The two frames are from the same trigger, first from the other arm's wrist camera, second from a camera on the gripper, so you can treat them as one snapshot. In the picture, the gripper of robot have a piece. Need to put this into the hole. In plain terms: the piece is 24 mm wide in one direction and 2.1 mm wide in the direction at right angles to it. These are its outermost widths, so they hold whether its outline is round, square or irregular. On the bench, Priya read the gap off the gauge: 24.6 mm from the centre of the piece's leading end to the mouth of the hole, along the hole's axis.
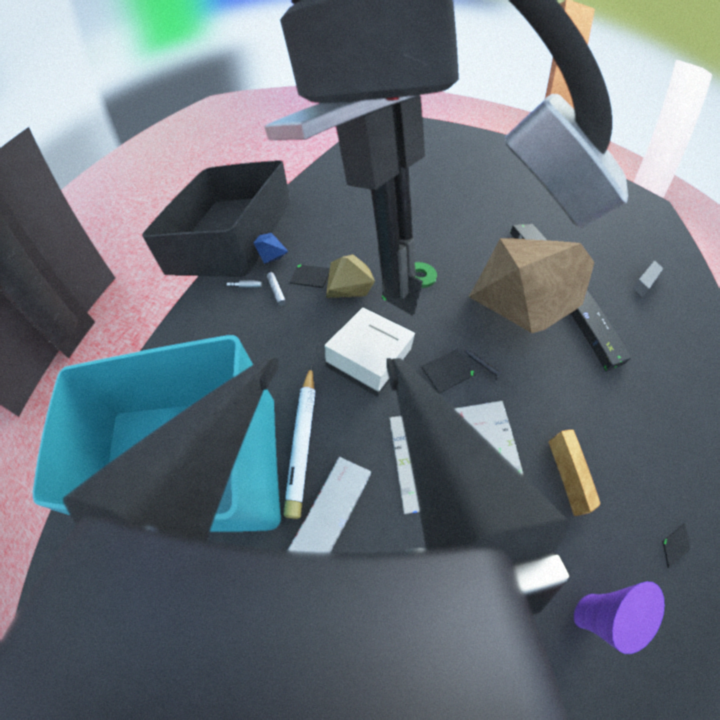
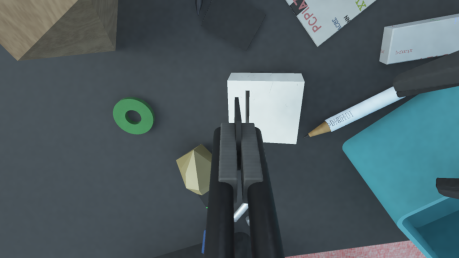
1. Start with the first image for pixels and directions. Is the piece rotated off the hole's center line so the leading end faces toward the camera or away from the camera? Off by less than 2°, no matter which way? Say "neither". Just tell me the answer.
away
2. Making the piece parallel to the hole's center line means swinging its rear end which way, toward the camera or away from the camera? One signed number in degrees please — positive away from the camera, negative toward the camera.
10.2
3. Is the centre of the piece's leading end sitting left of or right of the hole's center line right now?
right
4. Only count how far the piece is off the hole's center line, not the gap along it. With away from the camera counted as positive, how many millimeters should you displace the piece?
-1.5 mm
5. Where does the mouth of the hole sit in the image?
(383, 332)
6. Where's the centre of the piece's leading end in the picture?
(397, 306)
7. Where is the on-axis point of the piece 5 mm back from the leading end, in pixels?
(398, 301)
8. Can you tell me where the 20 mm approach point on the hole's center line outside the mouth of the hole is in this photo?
(386, 311)
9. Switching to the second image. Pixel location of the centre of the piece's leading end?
(236, 117)
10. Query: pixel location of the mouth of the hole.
(247, 108)
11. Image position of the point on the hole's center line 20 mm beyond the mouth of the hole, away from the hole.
(244, 123)
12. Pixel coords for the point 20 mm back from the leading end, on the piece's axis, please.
(237, 134)
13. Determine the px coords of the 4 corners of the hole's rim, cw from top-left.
(245, 90), (249, 90), (249, 125), (245, 124)
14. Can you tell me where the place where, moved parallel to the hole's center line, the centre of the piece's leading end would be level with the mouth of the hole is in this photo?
(241, 100)
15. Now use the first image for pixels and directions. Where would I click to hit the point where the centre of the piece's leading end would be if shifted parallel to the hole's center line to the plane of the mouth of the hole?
(393, 332)
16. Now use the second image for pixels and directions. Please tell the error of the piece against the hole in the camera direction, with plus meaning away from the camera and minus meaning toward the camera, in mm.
-4.5 mm
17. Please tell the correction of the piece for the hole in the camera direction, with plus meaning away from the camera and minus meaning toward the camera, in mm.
+4.5 mm
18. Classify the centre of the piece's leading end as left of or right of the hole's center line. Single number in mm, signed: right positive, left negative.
-5.1
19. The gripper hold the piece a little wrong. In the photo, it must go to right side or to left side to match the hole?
Right side
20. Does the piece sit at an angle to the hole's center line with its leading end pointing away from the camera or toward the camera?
away
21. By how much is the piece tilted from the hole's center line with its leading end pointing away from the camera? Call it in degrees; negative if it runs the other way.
6.3
